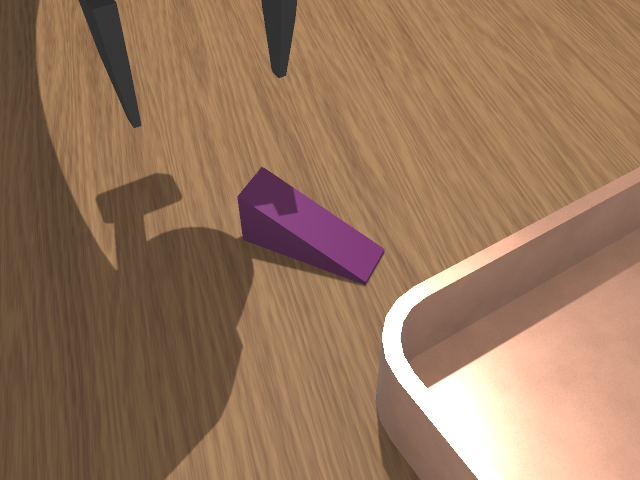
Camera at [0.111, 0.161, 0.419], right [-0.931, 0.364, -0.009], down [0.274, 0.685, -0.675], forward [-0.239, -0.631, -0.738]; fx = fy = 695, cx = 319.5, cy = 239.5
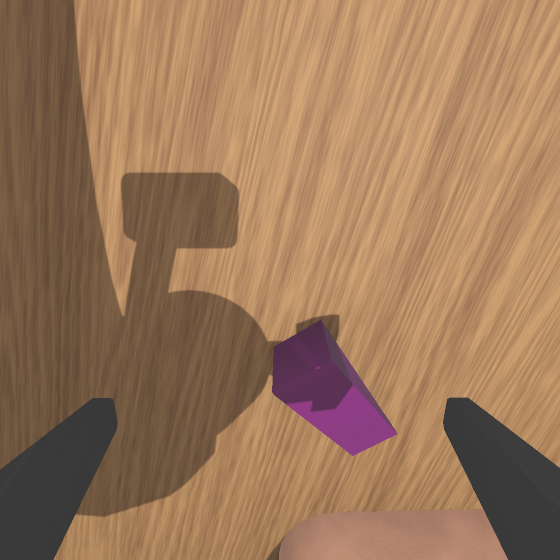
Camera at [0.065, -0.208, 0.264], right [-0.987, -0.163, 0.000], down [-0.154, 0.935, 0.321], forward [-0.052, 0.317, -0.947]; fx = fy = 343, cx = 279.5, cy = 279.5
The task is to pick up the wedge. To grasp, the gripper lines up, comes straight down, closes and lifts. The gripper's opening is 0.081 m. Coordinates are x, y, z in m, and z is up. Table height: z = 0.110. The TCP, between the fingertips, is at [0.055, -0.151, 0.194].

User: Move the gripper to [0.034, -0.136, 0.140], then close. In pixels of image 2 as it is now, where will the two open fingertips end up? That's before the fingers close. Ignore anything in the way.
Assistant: [226, 357] and [424, 357]

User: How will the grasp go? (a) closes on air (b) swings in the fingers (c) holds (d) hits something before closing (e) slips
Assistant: e

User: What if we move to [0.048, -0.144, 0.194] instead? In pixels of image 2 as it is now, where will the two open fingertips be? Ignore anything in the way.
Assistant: [146, 435] and [466, 435]

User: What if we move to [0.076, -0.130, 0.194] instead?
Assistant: [37, 464] and [346, 463]
